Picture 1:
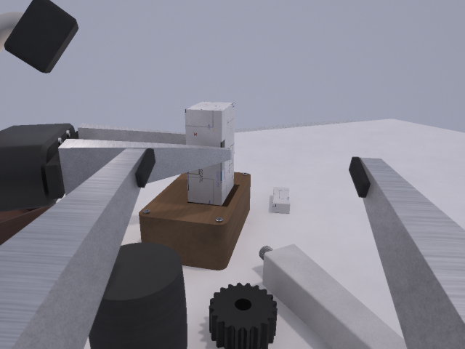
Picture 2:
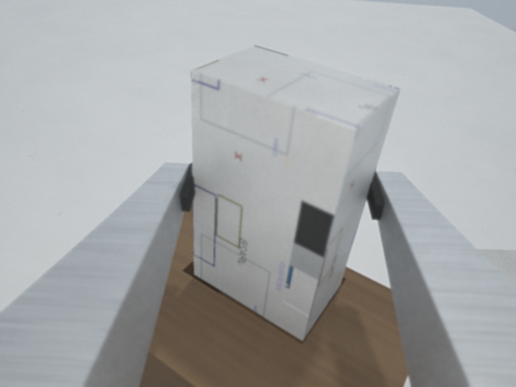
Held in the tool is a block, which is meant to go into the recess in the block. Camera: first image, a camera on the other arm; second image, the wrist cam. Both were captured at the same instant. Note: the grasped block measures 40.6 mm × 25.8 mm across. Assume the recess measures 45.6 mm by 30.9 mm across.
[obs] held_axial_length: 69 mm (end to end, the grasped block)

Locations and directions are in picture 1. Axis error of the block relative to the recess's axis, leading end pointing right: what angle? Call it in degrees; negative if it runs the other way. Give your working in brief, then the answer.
Leading end at (212, 193)
50 mm back along its center line: (211, 131)
If it were straight, that would be at (211, 130)
The difference has a component of 0.1 px right
At about 1.35 px/mm, that's 0.1 / 1.35 = 0.1 mm
Its back end leans asin(0.1 / 50) = 0° that way
Final answer: 0
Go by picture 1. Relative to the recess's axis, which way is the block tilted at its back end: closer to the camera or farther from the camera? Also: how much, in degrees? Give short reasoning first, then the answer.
If it were straight, the block would be seen about 67° from end-on
It's seen about 67° from end-on
Its back end leans 67 - 67 = 0°
Final answer: 0 degrees
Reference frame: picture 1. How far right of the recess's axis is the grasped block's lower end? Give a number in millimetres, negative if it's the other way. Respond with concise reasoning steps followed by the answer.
Leading end at (212, 193), recess at (215, 193)
Gap along the axis ≈ 0.6 mm
Pushed straight in, it lands at (212, 193)
Its miss has a component of 3.0 px left
Scale that way ≈ 1.26 px/mm
Offset = 3.0 / 1.26 = 2.4 mm
Final answer: -2.4
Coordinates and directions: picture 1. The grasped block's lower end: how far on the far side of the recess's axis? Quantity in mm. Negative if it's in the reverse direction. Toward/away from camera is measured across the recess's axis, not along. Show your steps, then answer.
Picture 1: leading end at (212, 193), recess at (215, 193)
Picture 2: leading end at (267, 280), recess at (264, 274)
Let g be the gap along the axis, d the offset away from picture 1's camera, and s the offset to the right in picture 1
s ≈ -2.4 mm
In picture 1 it looks -0.1 mm out along the axis: 0.92 g + 0.39 d = -0.1
In picture 2 it looks 1.1 mm across the axis (right is positive): -0.98 d + 0.21 s = 1.1
Solving: g = 0.6 mm, d = -1.6 mm
Final answer: -1.6
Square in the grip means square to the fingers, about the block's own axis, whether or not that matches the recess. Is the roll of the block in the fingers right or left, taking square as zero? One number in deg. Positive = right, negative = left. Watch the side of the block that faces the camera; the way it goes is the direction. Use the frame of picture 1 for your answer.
-31
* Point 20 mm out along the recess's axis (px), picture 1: (215, 169)
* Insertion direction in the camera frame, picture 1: [-0.01, 0.94, 0.33]
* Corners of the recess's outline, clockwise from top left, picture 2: (181, 270), (237, 222), (346, 278), (302, 344)
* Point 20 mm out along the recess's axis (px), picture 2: (270, 230)
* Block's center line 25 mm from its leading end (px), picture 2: (275, 222)
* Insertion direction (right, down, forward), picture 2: [-0.07, 0.79, 0.60]
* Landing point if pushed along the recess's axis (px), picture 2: (267, 281)
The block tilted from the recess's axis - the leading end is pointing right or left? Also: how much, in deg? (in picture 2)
0 degrees
